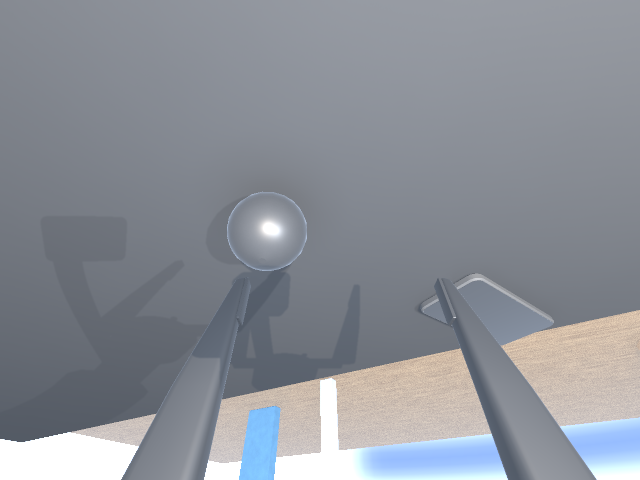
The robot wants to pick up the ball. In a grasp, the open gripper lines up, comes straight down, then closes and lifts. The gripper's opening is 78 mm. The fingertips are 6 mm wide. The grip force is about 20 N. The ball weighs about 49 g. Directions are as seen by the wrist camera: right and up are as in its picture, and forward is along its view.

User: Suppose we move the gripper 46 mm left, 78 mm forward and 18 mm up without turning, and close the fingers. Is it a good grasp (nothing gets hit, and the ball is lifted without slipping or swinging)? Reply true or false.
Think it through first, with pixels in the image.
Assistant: Open fingertips: [211, 239] and [323, 240]
Their height above the table: 29 mm
Way in: clear.
The fingers overlap it by 24 mm from their tips.
Width at the pads: 52 mm
Once gripped, the pads press on it about 10° from head-on.
Weight: about 49 g
Center of mass: [268, 231], 6 mm horizontally from the middle of where it's gripped
The pads can hold that.
Answer: true
